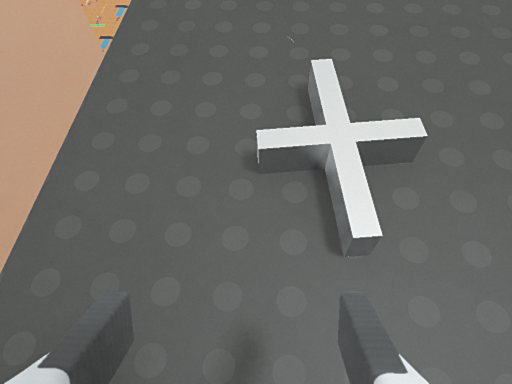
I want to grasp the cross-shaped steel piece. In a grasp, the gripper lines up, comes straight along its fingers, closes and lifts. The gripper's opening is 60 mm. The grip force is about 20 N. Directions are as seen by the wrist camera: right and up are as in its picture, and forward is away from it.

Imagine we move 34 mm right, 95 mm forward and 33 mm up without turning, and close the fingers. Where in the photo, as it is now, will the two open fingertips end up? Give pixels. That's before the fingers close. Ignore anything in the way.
(251, 198) and (359, 198)

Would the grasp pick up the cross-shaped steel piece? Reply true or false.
false

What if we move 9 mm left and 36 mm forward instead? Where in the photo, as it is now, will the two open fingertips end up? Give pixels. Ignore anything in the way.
(142, 283) and (294, 284)

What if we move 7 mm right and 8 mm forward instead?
(162, 307) and (354, 309)
